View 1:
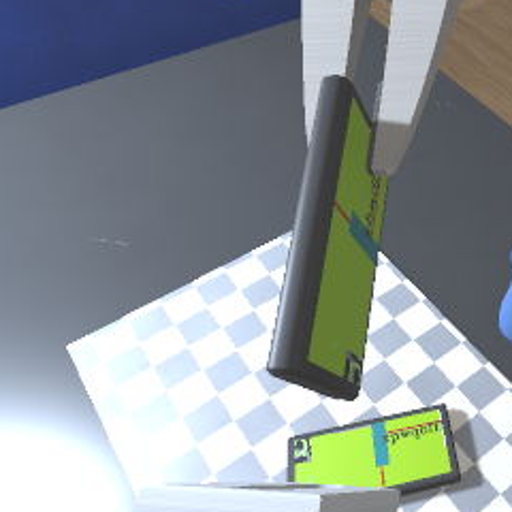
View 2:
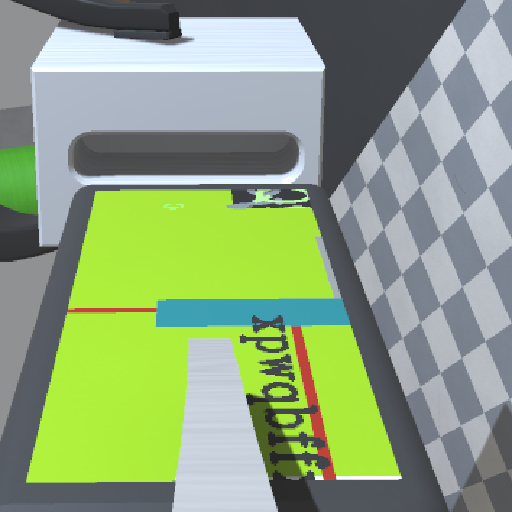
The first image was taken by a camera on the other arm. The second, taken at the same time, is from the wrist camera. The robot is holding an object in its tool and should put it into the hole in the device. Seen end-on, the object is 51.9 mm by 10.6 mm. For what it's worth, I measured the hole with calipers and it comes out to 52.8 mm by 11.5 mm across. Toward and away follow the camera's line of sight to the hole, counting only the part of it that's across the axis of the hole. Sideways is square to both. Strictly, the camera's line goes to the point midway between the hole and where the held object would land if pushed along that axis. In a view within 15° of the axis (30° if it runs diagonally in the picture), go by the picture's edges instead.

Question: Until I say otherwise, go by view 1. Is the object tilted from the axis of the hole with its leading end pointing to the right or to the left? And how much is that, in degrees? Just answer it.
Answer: 0.0°
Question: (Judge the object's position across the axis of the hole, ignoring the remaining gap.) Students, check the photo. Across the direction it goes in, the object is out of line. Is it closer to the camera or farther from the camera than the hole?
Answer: Farther
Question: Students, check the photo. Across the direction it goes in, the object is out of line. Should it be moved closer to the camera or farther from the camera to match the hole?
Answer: Closer
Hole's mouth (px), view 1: (297, 486)
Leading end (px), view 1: (317, 389)
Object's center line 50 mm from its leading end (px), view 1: (341, 245)
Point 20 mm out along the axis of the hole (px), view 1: (309, 418)
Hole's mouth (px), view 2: (186, 158)
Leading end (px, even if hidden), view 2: (200, 205)
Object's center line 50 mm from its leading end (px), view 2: (205, 325)
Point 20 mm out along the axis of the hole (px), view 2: (186, 189)
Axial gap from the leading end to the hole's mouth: 29.3 mm
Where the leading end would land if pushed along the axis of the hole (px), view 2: (198, 158)
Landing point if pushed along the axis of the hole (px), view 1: (302, 486)
